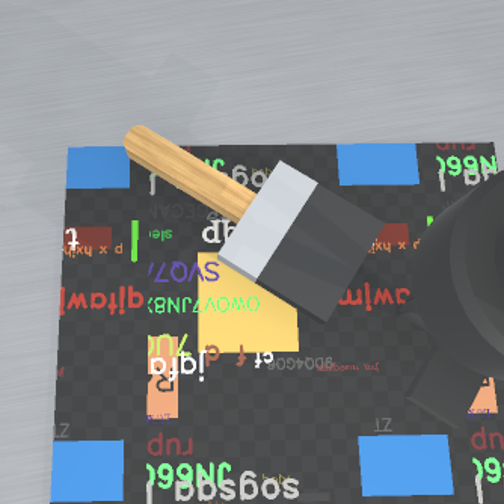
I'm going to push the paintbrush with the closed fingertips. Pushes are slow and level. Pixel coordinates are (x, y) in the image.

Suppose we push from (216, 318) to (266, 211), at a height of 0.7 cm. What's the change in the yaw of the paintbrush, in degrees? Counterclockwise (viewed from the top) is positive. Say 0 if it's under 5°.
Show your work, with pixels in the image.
In the image, it goes mostly up.
The center of mass is at (264, 220).
The push's line passes through the center of mass.
Pushing up, through the center of mass, slides it with almost no turn.
Answer: 0
